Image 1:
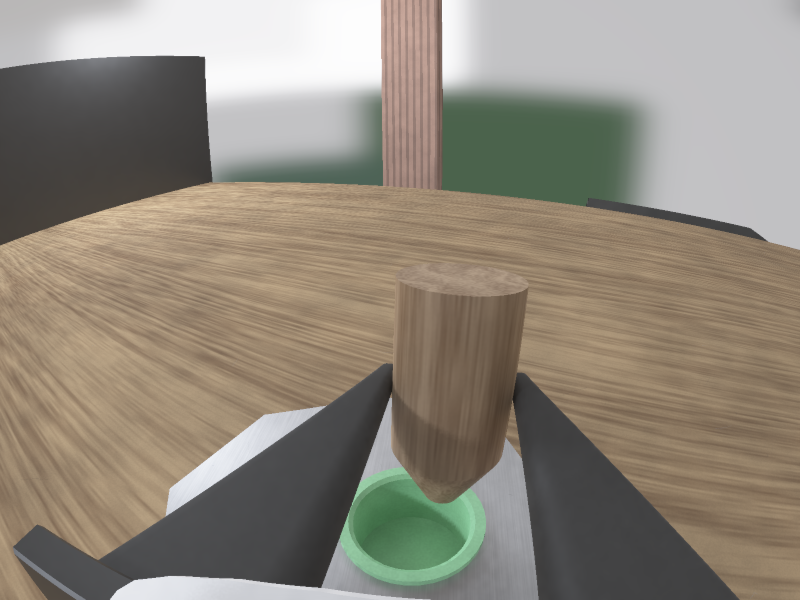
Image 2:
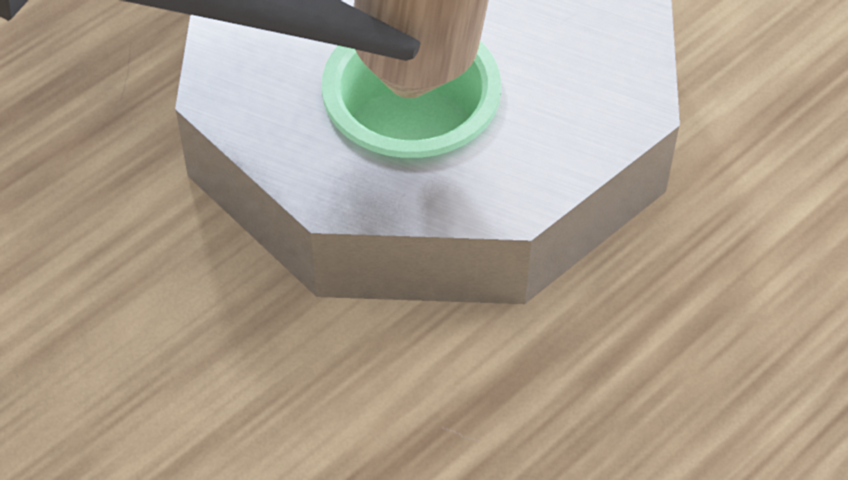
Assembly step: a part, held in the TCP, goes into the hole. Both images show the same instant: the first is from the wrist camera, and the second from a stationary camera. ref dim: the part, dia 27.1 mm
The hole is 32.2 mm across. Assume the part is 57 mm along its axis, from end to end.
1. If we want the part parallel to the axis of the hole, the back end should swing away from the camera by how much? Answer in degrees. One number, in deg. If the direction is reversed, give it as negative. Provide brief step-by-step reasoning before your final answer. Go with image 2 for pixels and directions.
If it were straight, the part would be seen about 41° from end-on
It's seen about 37° from end-on
Its back end leans 41 - 37 = 4° closer to the camera, so its tip points farther from the camera
Answer: 4
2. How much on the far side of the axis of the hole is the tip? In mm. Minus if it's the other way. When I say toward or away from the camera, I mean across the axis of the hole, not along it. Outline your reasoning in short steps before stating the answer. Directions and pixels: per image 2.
Image 2: tip at [408, 81], hole at [411, 81]
Image 1: tip at [441, 492], hole at [411, 518]
Let g be the gap along the axis, d the offset away from image 2's camera, and s the offset to the right in image 2
s ≈ -0.7 mm
In image 2 it looks 0.0 mm out along the axis: 0.66 g + 0.75 d = 0.0
In image 1 it looks 7.1 mm out along the axis: 0.59 g - 0.29 d + 0.75 s = 7.1
Solving: g = 9.0 mm, d = -7.9 mm
Answer: -7.9
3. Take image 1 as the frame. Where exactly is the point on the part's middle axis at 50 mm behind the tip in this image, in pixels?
[459, 310]
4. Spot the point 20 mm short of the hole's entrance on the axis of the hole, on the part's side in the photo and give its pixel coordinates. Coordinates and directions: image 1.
[412, 470]
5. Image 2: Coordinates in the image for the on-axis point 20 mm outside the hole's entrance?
[411, 20]
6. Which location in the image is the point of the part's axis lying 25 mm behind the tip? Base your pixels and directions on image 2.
[419, 8]
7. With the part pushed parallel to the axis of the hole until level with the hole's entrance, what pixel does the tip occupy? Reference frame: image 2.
[408, 108]
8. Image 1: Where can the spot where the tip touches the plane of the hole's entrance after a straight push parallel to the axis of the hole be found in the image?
[439, 512]
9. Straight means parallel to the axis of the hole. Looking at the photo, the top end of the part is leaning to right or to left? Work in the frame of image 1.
right
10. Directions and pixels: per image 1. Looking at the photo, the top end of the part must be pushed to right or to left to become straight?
left
